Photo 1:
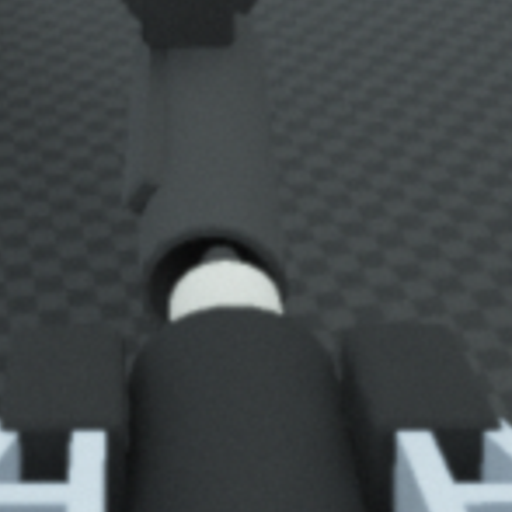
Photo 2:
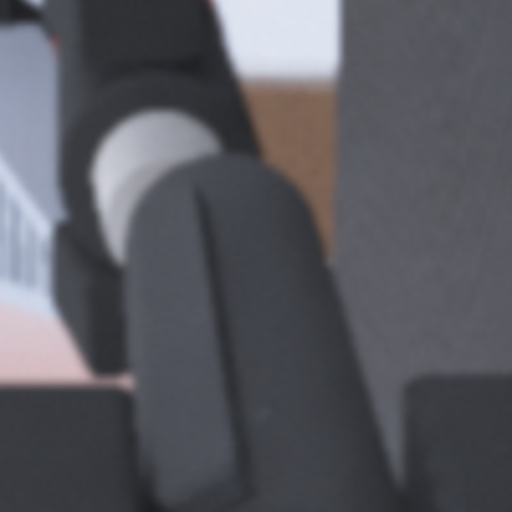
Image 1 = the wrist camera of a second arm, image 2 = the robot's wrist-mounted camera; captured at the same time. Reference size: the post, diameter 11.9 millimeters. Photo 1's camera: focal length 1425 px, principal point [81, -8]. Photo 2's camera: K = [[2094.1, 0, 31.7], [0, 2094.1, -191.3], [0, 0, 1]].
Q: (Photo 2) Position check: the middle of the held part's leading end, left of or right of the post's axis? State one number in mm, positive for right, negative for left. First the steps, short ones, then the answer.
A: Leading end at [222, 246], post at [173, 255]
Gap along the axis ≈ 0.4 mm
Pushed straight on, it lands at [221, 244]
Its miss has a component of 49.2 px right
Scale that way ≈ 12.44 px/mm
Offset = 49.2 / 12.44 = 4.0 mm
=> 4.0
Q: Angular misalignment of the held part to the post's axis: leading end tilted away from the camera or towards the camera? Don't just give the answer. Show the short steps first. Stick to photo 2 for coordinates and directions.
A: If it were straight, the held part would be seen about 20° from end-on
It's seen about 22° from end-on
Its rear end leans 22 - 20 = 2° away from the camera, so its leading end points towards the camera
=> towards
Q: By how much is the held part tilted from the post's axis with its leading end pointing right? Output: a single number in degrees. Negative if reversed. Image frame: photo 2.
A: 1
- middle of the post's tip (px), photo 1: [220, 261]
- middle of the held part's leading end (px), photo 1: [212, 290]
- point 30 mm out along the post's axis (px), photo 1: [208, 125]
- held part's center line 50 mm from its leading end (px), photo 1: [207, 77]
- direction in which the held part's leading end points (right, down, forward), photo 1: [-0.07, 0.39, -0.92]
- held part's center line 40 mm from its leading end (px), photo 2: [265, 490]
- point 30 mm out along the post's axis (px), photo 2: [198, 413]
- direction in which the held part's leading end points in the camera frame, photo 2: [0.02, -0.17, 0.99]
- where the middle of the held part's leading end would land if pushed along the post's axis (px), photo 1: [212, 292]
